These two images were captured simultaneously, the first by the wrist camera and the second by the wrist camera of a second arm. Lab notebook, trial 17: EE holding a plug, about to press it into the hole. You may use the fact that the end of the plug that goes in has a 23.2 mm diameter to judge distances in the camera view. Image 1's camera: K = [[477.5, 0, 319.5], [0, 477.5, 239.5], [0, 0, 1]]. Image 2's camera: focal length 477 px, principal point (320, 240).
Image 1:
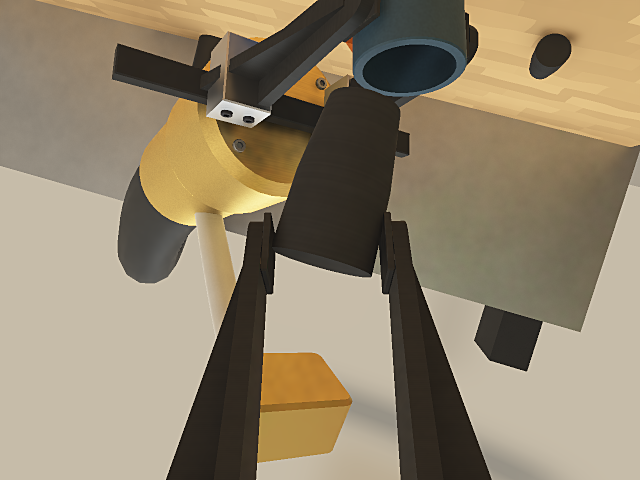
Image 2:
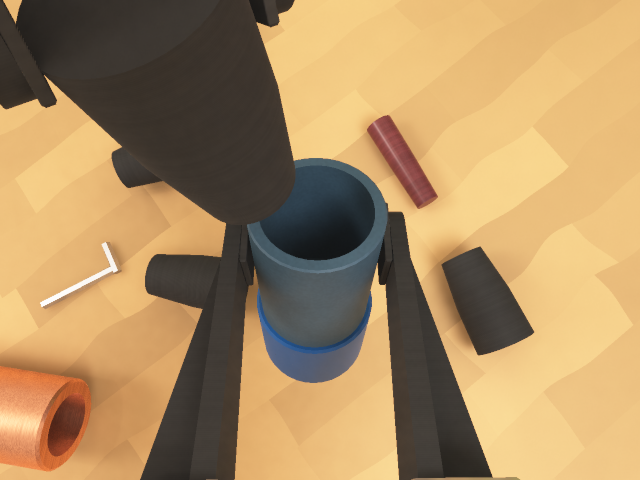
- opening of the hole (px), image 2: (316, 209)
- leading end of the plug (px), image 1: (364, 106)
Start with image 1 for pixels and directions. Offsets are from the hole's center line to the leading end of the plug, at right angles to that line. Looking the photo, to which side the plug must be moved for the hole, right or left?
Right
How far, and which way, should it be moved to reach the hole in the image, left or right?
11.3 mm right
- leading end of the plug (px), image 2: (247, 179)
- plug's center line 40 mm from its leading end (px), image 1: (321, 261)
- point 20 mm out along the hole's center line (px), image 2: (318, 141)
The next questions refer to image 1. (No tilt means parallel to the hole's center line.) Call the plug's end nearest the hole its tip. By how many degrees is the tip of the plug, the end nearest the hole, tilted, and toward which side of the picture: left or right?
15° to the right
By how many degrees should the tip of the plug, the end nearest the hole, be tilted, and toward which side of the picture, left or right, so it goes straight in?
15° to the left
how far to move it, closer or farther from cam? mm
farther, 6.6 mm
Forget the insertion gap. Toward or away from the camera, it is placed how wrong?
Too much toward the camera
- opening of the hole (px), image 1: (408, 71)
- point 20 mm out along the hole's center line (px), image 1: (410, 143)
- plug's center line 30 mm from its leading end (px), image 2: (168, 58)
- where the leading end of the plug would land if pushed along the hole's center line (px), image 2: (253, 218)
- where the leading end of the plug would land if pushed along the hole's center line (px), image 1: (364, 60)
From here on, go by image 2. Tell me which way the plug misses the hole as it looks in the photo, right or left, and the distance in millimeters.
Left, 13.0 millimeters
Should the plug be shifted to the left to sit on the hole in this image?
No
